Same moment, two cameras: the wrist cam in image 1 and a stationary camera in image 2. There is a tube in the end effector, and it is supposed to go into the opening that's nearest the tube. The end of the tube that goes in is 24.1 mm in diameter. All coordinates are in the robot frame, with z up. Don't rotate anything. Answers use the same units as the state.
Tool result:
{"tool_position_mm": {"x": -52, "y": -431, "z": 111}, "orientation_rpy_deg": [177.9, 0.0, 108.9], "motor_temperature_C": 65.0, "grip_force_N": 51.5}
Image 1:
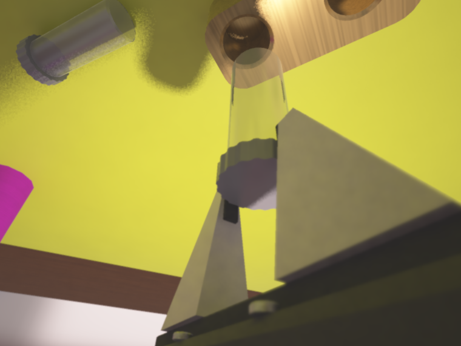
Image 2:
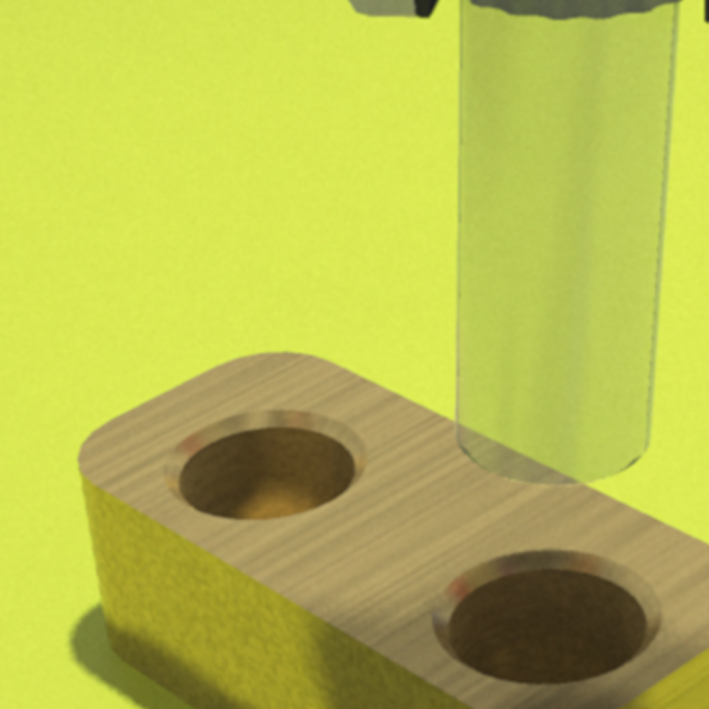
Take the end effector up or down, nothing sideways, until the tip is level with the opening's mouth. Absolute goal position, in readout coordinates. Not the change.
{"x": -52, "y": -431, "z": 88}
